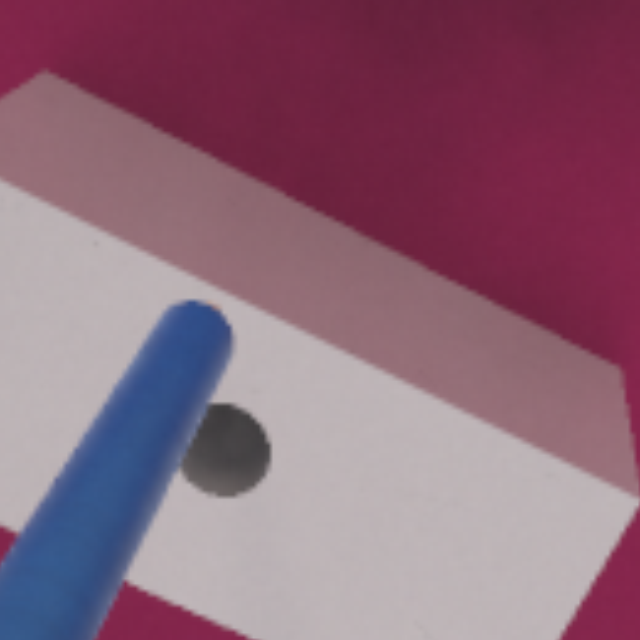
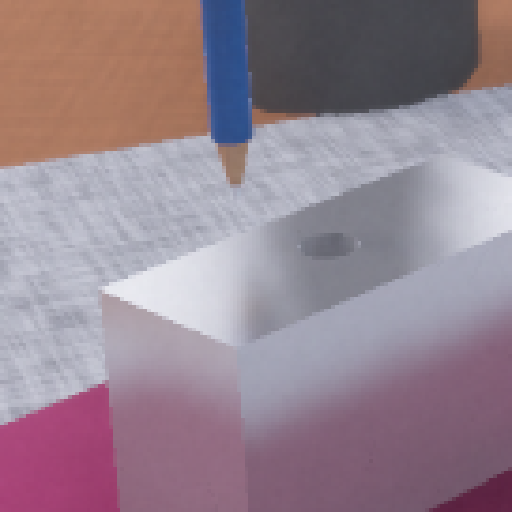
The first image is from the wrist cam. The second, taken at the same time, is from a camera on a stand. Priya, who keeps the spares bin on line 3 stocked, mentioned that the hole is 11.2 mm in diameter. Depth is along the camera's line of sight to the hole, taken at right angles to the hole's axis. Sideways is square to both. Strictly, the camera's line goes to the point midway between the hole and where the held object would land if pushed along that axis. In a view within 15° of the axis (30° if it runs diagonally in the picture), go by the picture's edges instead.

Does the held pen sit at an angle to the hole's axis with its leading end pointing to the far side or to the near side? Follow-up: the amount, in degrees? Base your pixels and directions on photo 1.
0°

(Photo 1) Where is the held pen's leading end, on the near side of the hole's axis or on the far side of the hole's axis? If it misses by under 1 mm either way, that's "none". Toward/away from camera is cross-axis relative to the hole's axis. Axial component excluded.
Near side

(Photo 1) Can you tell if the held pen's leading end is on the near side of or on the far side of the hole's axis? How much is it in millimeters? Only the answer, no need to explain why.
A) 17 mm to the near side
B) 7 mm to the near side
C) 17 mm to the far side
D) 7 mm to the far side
A
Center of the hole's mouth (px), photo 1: (221, 450)
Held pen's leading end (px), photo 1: (214, 305)
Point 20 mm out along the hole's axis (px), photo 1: (191, 519)
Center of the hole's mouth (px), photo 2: (328, 245)
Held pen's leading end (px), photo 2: (236, 200)
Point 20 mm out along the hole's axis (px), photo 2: (322, 143)
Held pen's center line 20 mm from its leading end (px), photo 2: (229, 97)
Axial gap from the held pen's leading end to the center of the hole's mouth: 6 mm
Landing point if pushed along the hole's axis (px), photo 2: (239, 232)
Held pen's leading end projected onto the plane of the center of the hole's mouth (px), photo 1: (224, 288)
